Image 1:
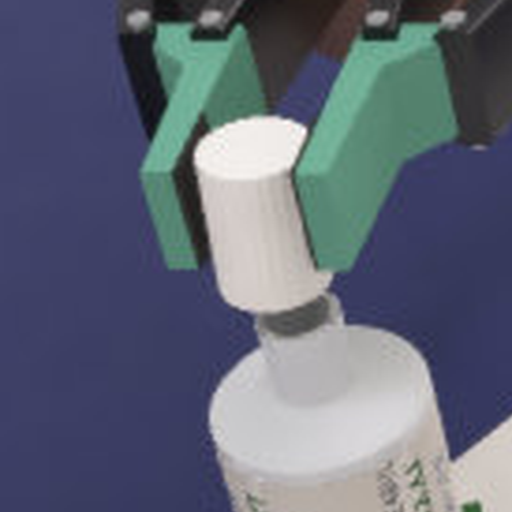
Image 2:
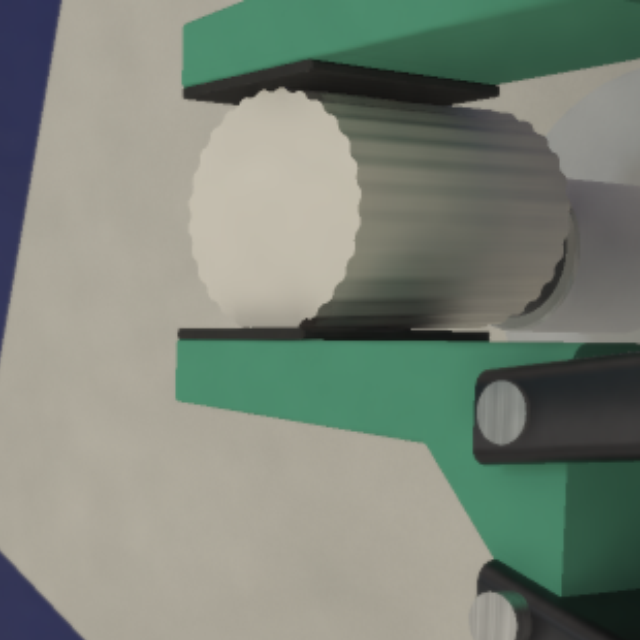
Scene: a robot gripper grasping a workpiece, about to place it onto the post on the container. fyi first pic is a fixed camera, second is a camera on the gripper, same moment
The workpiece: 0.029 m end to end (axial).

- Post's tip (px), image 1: (297, 313)
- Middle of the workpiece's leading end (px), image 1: (276, 279)
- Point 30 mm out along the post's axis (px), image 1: (264, 189)
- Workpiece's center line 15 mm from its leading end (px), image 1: (264, 213)
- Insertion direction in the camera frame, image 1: [0.10, 0.79, 0.60]
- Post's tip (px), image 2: (514, 253)
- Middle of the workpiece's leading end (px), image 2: (477, 220)
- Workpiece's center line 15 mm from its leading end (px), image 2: (377, 216)
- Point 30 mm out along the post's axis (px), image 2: (295, 239)
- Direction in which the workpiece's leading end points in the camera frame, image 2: [0.80, -0.08, 0.59]
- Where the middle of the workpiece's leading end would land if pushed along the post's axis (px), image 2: (526, 224)
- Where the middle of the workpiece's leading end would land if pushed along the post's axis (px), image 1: (284, 308)
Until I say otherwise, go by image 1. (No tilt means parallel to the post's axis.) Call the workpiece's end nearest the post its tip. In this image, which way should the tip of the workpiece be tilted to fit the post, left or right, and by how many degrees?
Right, 4 degrees
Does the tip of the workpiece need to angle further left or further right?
Further right
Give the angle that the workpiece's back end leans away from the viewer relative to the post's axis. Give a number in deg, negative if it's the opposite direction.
4
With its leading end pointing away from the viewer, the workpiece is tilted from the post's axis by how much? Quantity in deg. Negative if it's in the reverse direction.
-4
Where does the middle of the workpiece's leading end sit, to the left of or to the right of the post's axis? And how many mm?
2.1 mm left
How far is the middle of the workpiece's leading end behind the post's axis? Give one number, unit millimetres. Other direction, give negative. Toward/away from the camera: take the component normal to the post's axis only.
2.5
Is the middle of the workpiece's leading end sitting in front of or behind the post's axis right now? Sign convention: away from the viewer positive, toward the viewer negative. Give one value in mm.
2.5
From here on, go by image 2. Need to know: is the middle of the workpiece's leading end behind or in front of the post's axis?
In front
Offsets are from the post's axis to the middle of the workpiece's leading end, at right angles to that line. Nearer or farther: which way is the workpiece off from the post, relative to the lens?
Nearer
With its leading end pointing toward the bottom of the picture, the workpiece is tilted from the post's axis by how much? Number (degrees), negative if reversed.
-1
